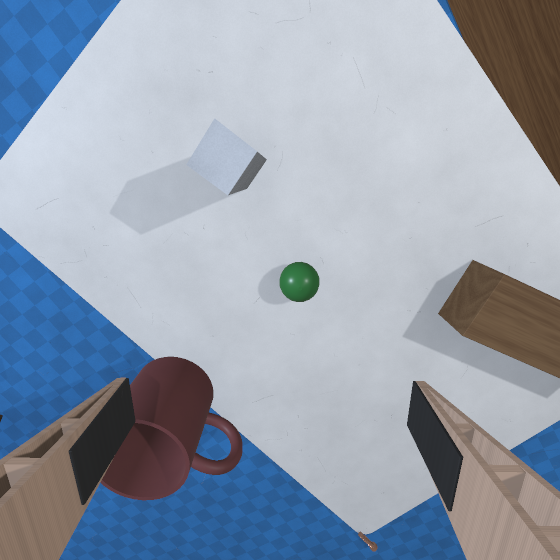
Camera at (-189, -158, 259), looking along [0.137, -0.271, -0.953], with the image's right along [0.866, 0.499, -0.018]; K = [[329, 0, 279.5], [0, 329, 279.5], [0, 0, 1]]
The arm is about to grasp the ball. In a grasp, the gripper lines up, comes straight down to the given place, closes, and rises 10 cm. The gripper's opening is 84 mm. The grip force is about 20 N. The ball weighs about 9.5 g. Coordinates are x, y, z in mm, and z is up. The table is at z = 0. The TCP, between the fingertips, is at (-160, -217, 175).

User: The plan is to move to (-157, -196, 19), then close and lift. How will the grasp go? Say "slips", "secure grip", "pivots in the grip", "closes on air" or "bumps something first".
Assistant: closes on air

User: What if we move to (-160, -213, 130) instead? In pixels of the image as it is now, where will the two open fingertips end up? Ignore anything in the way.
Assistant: (182, 325) and (377, 327)

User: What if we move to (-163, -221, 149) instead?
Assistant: (152, 360) and (373, 362)
